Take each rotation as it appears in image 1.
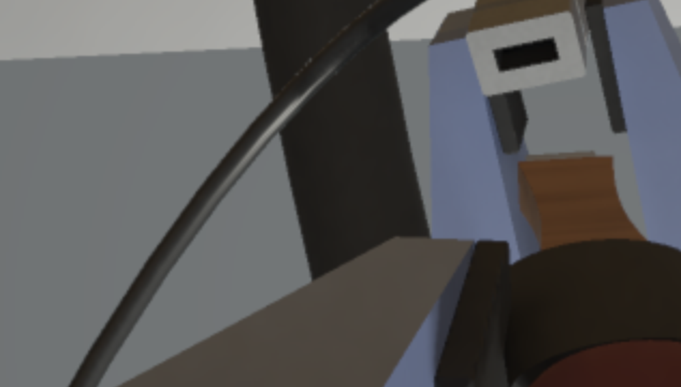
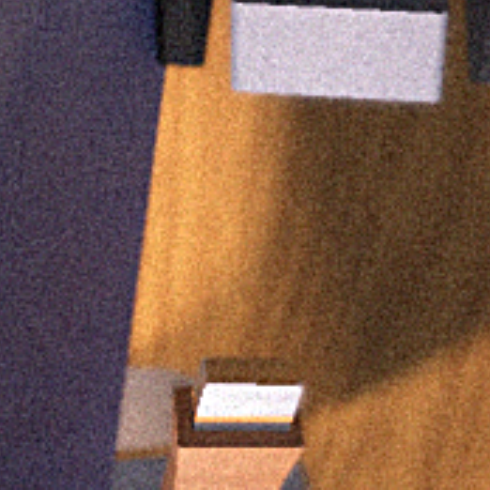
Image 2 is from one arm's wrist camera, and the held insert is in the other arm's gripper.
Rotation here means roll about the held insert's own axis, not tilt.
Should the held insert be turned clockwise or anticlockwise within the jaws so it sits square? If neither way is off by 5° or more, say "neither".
neither
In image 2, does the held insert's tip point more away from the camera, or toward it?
Toward
